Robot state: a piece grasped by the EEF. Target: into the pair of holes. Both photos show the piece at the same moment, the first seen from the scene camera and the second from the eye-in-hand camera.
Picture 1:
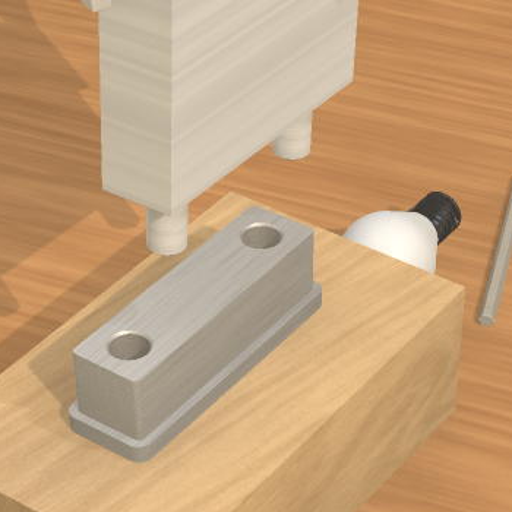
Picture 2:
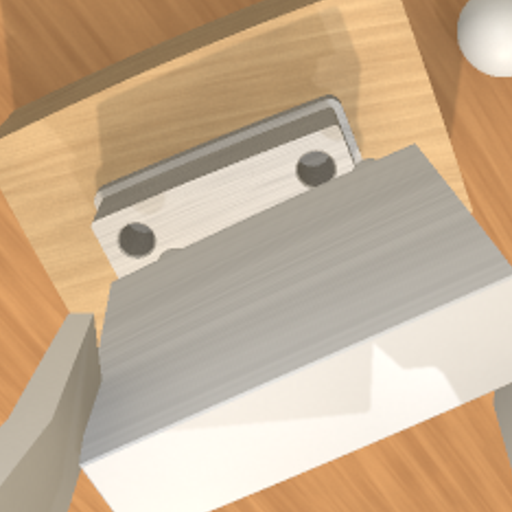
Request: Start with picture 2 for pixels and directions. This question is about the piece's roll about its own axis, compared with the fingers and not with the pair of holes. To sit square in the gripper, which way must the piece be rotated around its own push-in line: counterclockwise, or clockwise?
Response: It must be rotated clockwise, by 25 degrees.
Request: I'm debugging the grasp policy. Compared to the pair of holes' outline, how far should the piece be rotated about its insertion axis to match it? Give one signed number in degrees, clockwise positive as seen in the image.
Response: 2°
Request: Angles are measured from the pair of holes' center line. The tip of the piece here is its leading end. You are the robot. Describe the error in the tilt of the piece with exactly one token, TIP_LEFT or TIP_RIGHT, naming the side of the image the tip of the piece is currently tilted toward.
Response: TIP_LEFT
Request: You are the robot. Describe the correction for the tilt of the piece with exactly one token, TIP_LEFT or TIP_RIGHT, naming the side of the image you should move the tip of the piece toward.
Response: TIP_RIGHT
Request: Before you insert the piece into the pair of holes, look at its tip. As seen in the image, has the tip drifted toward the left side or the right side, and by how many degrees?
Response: The left side, 4 degrees
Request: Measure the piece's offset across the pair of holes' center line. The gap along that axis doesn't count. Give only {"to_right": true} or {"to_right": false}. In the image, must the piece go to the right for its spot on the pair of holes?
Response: {"to_right": false}
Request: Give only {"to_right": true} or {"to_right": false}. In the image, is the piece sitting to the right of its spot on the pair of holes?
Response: {"to_right": true}
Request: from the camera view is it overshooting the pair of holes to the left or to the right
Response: to the right
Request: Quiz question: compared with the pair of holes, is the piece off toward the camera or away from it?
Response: Toward it
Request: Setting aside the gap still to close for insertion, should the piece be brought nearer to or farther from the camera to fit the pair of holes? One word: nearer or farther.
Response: farther
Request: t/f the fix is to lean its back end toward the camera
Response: false
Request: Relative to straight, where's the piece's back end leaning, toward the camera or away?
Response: It's leaning toward the camera.
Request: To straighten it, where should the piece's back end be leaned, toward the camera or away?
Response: It should be leaned away from the camera.
